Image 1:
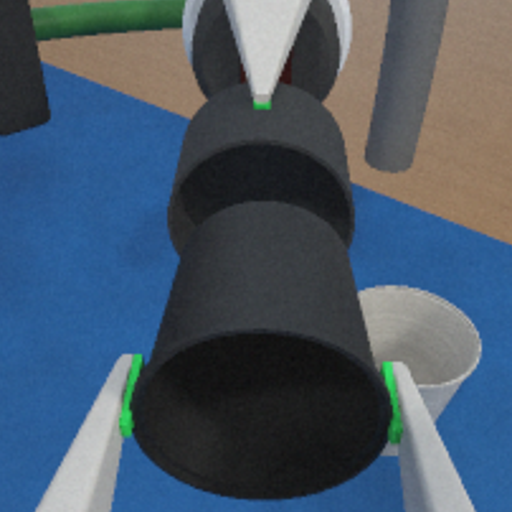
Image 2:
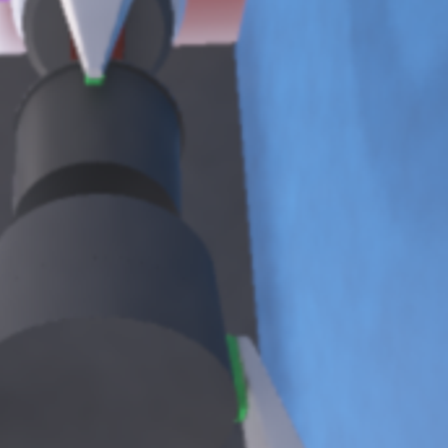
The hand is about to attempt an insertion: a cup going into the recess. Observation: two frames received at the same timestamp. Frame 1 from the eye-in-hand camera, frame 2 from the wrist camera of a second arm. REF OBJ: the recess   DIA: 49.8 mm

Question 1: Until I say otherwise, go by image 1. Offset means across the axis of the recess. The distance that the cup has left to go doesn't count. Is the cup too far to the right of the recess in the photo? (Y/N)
Y

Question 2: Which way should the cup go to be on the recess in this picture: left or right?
left

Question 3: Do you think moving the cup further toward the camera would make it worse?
Yes
